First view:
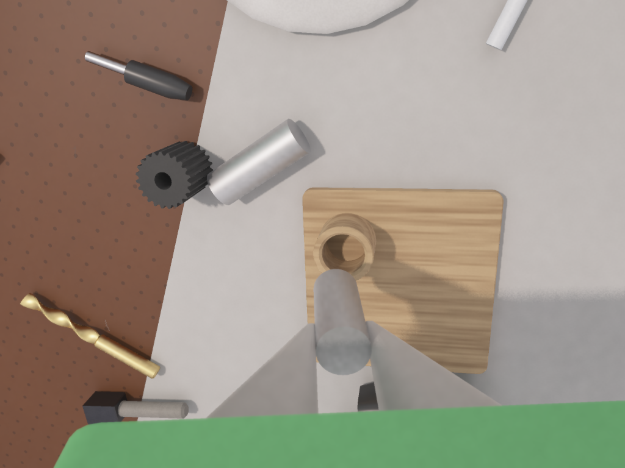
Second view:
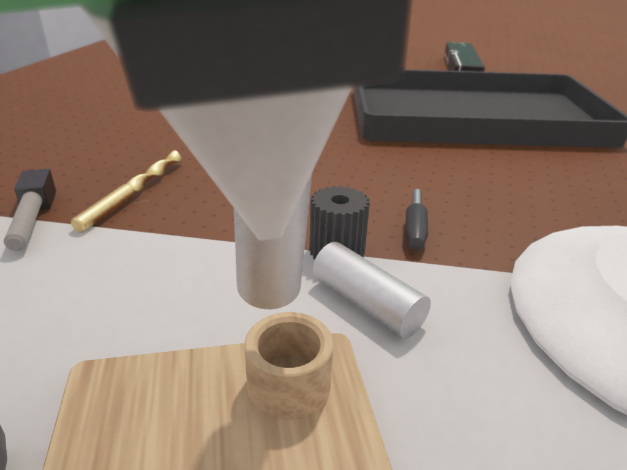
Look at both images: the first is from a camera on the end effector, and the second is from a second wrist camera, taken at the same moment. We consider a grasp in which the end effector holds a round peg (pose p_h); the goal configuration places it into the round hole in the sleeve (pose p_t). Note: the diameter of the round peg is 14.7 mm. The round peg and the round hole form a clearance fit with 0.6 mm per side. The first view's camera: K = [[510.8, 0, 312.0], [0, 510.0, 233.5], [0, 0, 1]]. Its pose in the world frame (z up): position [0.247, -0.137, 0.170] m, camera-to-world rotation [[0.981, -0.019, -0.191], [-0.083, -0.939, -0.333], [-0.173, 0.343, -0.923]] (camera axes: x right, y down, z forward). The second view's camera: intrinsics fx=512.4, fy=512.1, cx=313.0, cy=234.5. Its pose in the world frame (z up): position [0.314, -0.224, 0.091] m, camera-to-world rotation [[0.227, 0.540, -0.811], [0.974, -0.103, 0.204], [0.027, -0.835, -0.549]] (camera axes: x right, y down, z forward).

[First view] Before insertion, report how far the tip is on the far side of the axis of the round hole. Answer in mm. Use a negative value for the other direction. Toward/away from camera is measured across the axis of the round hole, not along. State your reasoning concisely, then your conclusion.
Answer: The first view: tip at (335, 289), round hole at (342, 255)
The second view: tip at (269, 284), round hole at (289, 340)
Let g be the gap along the axis, d the offset away from the first view's camera, and s the offset to the right in the first view
s ≈ 0.9 mm
In the first view it looks 11.5 mm out along the axis: 0.4 g + 0.92 d - 0.01 s = 11.5
In the second view it looks 12.8 mm out along the axis: 0.71 g + 0.1 d - 0.7 s = 12.8
Solving: g = 18.3 mm, d = 4.6 mm
=> +4.6
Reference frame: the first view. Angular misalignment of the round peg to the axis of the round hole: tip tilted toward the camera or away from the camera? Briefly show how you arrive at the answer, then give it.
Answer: Tip at (335, 289)
30 mm back along its center line: (341, 334)
If it were straight, that would be at (321, 336)
The difference has a component of 6.6 px toward the camera
At about 3.07 px/mm, that's 6.6 / 3.07 = 2.1 mm
Its back end leans asin(2.1 / 30) = 4° that way, so its tip points away from the camera
=> Away
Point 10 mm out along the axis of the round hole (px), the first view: (339, 266)
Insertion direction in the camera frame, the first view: [0.17, -0.34, 0.92]
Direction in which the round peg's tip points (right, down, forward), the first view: [-0.01, -0.32, 0.95]
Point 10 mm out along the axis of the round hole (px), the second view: (289, 310)
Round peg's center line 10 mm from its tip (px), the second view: (269, 253)
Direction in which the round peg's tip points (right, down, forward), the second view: [-0.08, 0.72, 0.69]
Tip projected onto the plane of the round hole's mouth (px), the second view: (270, 341)
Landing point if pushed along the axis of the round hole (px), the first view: (342, 267)
